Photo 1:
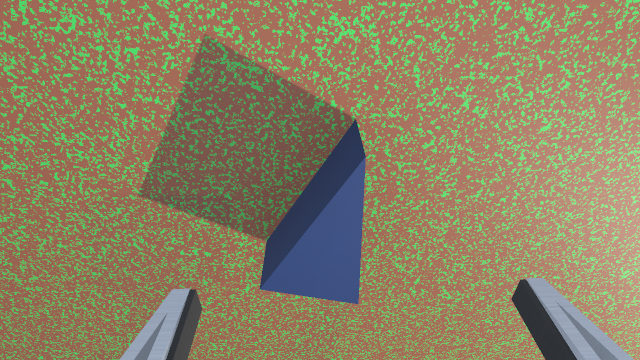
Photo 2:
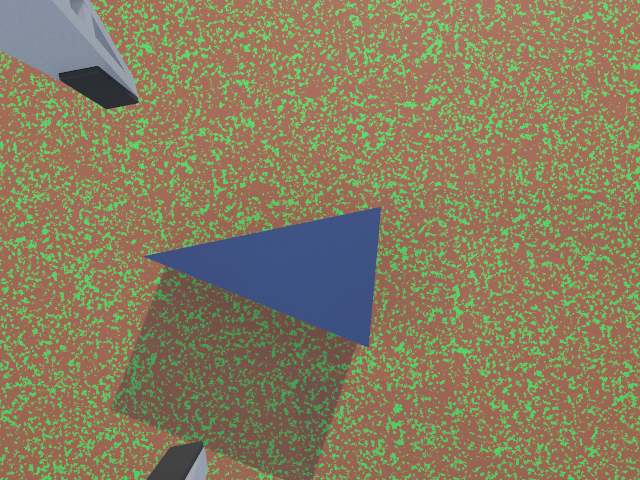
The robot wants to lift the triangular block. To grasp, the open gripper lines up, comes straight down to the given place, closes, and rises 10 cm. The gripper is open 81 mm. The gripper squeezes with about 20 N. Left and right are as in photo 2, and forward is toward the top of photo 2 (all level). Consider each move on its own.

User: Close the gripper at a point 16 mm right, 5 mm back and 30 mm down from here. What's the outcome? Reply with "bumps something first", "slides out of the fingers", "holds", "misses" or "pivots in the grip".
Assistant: misses

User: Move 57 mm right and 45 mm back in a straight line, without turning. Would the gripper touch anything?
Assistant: No.

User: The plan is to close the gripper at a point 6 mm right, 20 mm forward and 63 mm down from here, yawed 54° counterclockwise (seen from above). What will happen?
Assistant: A finger hits the triangular block on the way in.

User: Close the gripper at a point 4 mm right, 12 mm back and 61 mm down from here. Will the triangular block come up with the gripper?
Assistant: Yes.

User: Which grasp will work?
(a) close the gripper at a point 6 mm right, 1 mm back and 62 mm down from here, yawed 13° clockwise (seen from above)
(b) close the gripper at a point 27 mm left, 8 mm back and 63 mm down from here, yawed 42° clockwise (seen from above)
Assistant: (a)

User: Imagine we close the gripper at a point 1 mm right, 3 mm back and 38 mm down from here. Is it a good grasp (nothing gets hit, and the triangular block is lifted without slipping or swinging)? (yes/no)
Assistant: no
